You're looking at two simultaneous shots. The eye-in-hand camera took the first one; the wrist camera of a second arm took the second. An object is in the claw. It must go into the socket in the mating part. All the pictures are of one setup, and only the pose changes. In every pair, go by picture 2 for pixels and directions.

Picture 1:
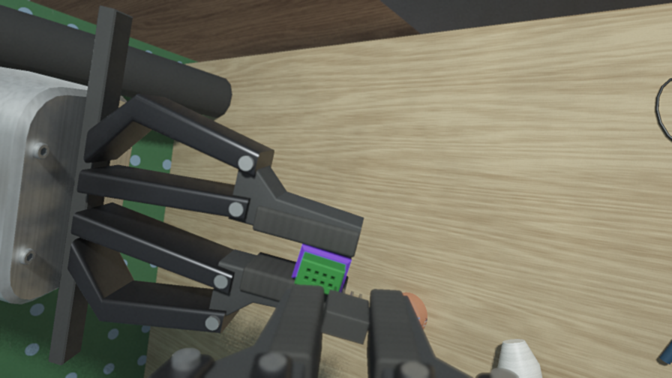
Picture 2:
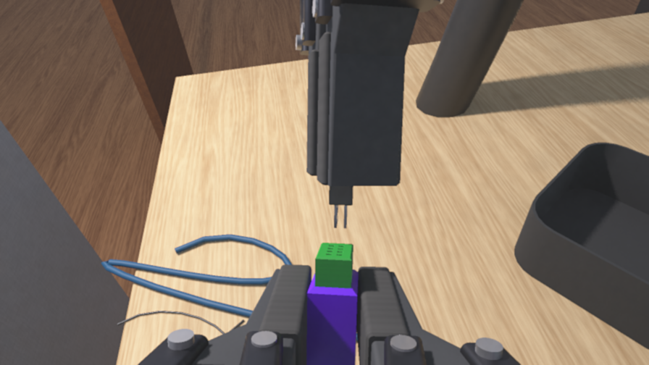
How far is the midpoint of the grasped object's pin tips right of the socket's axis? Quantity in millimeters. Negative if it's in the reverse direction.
1.1
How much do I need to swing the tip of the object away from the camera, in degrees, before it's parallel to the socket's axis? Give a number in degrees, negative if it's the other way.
0
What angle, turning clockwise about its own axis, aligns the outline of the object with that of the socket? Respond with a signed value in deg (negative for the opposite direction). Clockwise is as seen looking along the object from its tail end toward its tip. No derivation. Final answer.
2
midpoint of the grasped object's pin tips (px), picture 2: [340, 224]
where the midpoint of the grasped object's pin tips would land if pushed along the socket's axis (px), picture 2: [340, 240]
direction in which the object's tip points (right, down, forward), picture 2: [-0.02, 0.99, 0.12]

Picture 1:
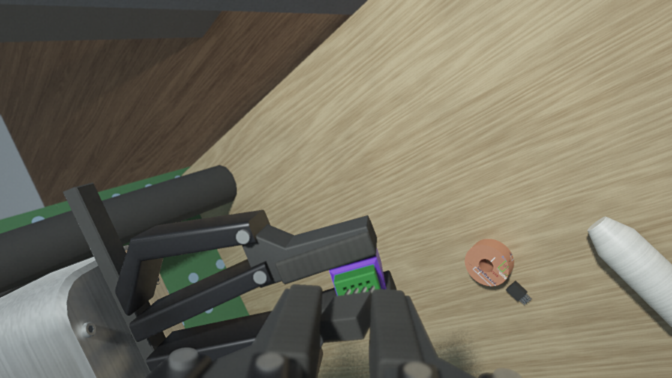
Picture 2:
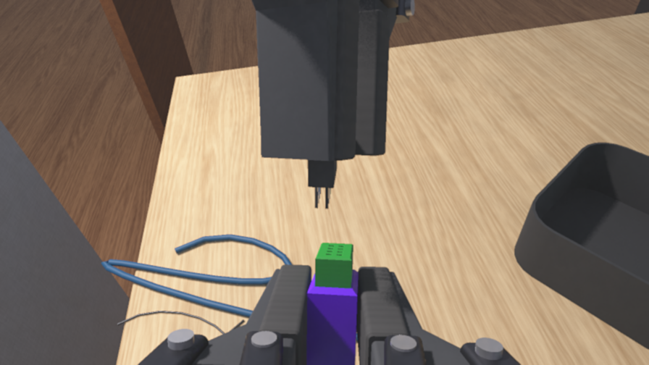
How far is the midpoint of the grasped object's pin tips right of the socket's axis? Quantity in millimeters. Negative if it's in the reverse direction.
-3.4
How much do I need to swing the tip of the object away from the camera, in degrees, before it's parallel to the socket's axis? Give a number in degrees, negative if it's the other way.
-19
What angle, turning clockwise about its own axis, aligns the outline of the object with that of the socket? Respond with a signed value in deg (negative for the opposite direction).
1
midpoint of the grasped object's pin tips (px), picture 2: [323, 200]
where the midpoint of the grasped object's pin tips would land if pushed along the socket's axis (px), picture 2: [322, 246]
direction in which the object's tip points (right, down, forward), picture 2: [0.00, 0.90, 0.43]

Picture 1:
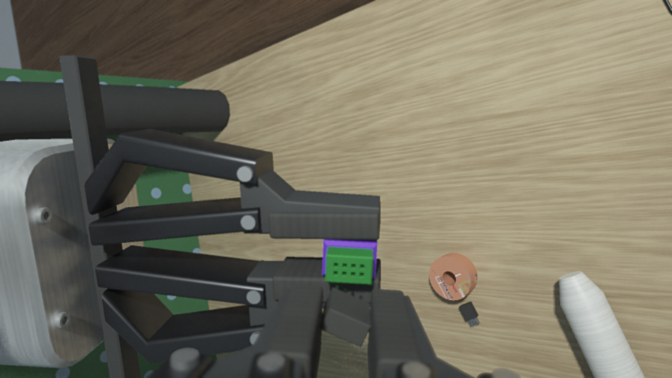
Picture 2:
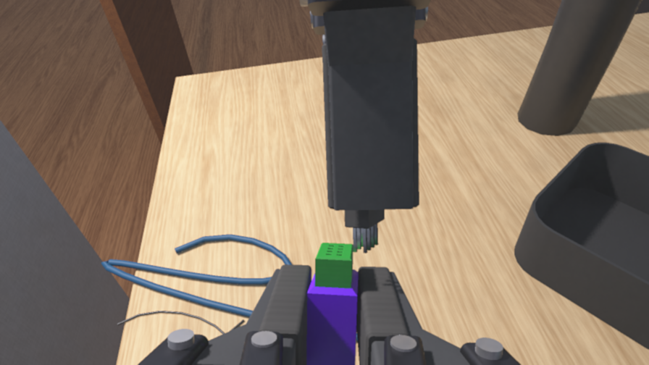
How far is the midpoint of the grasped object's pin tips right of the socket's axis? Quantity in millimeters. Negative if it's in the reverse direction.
7.5
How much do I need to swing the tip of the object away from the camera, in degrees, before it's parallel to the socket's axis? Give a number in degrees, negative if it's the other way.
0
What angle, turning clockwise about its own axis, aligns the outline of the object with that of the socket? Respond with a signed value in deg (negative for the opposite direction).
-21
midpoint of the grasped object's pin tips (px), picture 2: [366, 248]
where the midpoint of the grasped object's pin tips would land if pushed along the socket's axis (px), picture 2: [366, 251]
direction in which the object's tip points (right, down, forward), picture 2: [0.04, 0.99, 0.11]

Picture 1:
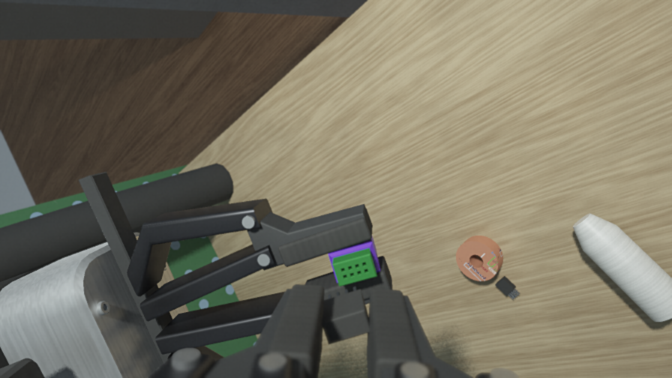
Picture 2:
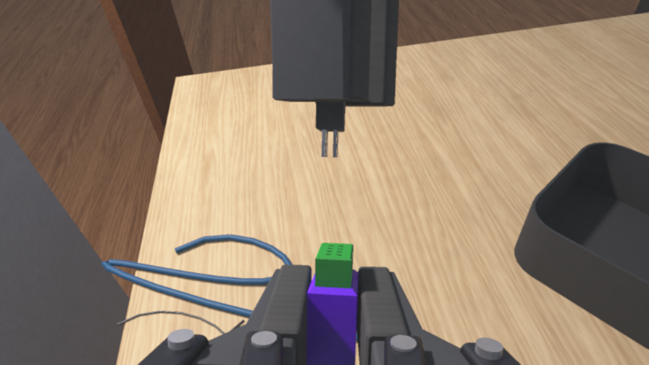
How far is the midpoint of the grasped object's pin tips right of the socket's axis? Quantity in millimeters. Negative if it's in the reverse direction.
-1.8
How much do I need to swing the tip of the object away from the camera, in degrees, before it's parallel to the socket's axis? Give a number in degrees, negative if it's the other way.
3
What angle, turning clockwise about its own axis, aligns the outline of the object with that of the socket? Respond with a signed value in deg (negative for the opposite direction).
1
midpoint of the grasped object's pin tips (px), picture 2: [330, 157]
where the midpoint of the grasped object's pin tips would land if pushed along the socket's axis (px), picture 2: [327, 253]
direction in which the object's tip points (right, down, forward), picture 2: [-0.03, 1.00, 0.07]

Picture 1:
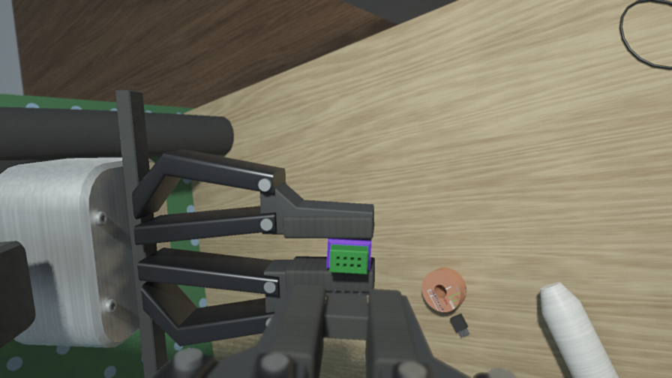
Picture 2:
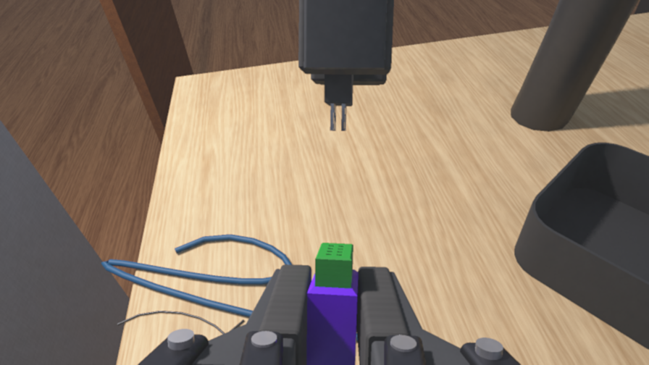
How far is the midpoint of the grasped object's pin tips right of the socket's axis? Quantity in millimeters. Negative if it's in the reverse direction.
0.0
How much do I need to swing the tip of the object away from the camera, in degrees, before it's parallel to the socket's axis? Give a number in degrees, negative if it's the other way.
0
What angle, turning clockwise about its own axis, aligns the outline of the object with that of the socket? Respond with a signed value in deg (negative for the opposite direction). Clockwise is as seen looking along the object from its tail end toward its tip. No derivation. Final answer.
0
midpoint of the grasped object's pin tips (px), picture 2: [338, 130]
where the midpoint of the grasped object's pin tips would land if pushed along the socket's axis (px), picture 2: [335, 249]
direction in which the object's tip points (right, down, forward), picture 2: [-0.02, 0.99, 0.12]

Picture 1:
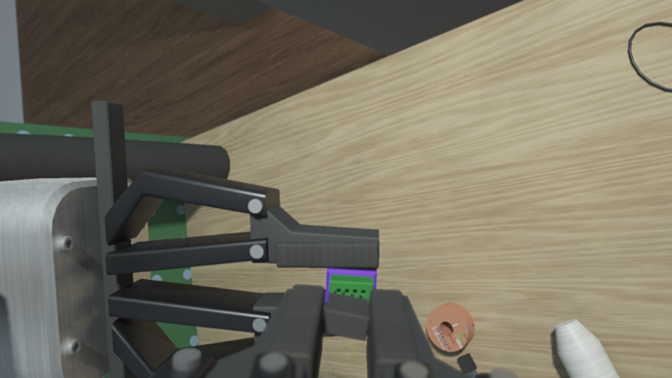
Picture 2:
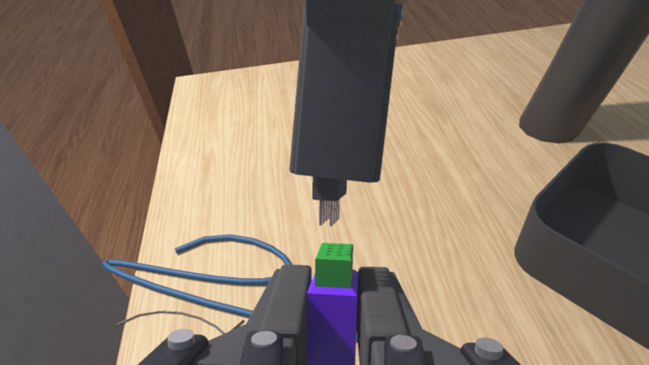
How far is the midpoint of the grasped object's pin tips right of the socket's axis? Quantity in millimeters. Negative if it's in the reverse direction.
-1.6
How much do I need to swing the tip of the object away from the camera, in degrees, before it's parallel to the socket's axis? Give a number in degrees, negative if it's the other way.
0
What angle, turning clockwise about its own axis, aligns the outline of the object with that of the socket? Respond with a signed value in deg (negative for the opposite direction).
-8
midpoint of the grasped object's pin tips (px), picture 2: [329, 222]
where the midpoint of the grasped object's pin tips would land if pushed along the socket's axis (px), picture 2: [328, 250]
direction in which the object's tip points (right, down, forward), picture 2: [-0.02, 0.99, 0.12]
